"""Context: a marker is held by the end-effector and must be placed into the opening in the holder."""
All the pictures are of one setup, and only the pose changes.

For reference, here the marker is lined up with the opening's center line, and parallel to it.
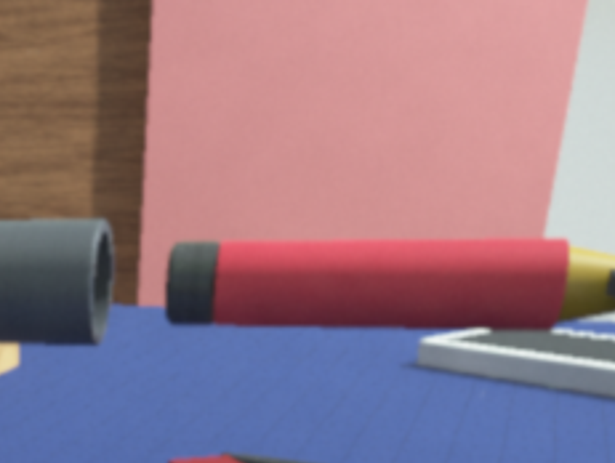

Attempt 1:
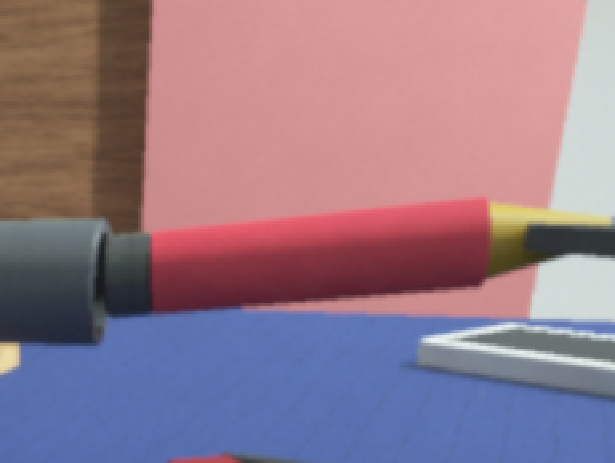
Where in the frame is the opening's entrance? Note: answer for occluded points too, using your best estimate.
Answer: (102, 283)

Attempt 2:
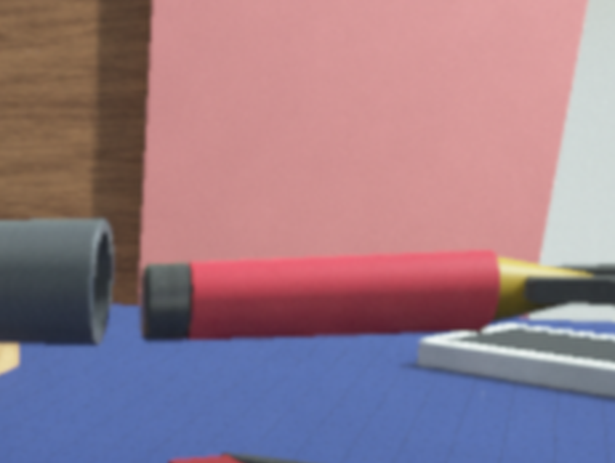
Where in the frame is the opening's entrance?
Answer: (102, 283)

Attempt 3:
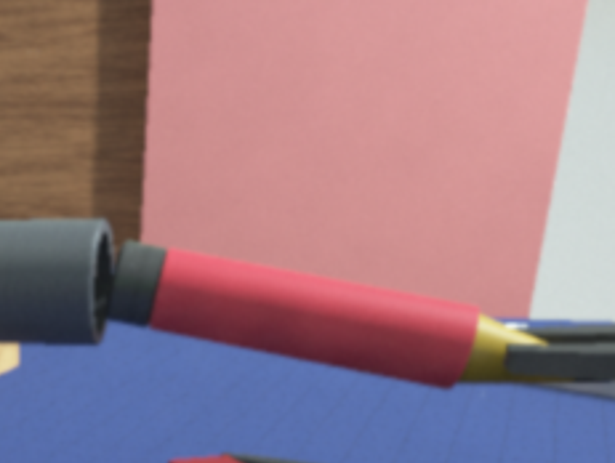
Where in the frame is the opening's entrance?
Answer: (102, 283)

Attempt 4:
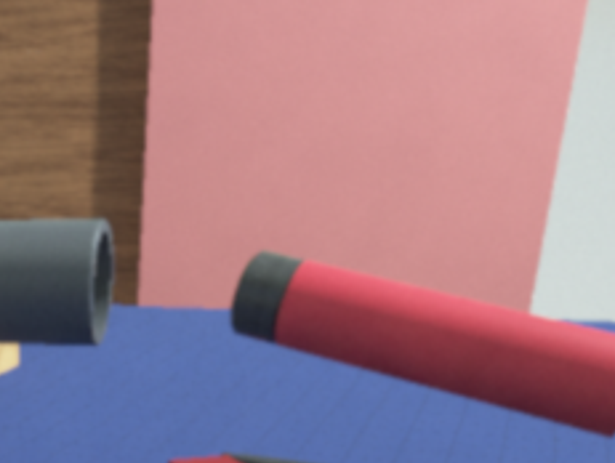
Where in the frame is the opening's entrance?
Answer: (102, 283)

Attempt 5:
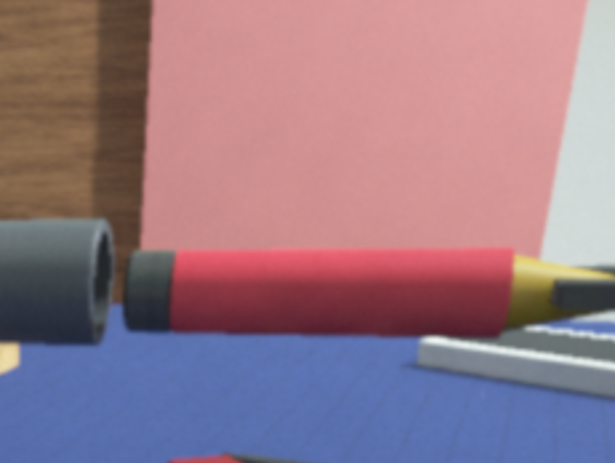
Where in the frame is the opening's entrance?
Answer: (102, 283)

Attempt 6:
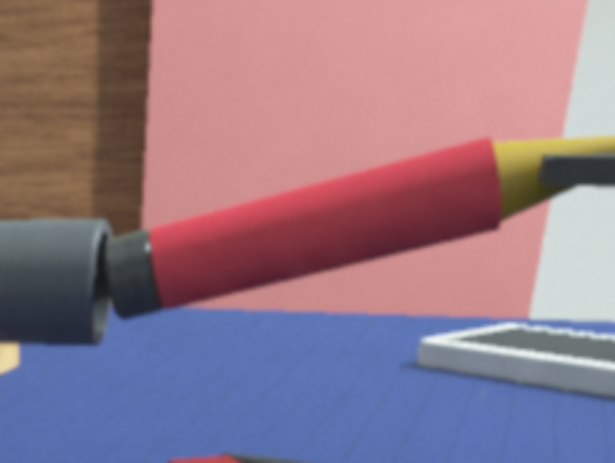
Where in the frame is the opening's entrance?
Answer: (102, 283)
